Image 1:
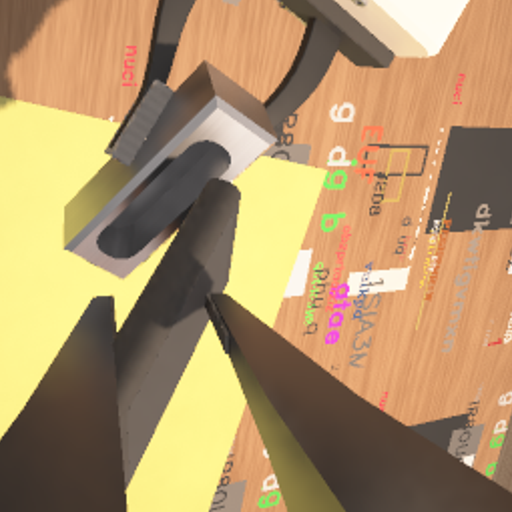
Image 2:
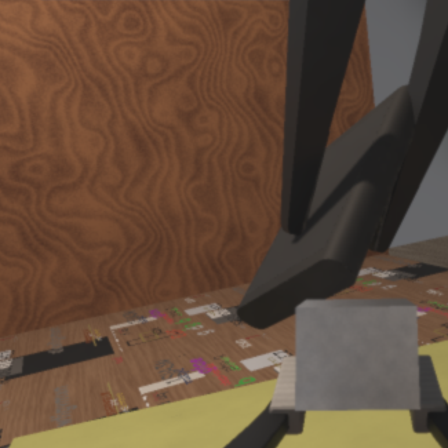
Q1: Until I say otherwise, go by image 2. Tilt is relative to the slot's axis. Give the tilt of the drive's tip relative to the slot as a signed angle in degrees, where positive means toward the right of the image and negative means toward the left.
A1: -19°
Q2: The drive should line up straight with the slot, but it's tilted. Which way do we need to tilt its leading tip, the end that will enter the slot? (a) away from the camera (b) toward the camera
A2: a
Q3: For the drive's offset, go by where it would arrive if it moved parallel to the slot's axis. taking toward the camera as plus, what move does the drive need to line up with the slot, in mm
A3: -3 mm
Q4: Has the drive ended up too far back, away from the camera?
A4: No
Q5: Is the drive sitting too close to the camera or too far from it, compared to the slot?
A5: Too close
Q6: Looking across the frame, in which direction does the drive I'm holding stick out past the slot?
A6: To the left.
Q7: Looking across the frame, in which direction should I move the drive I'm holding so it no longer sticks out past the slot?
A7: To the right.
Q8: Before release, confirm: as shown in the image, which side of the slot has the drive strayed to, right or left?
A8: Left
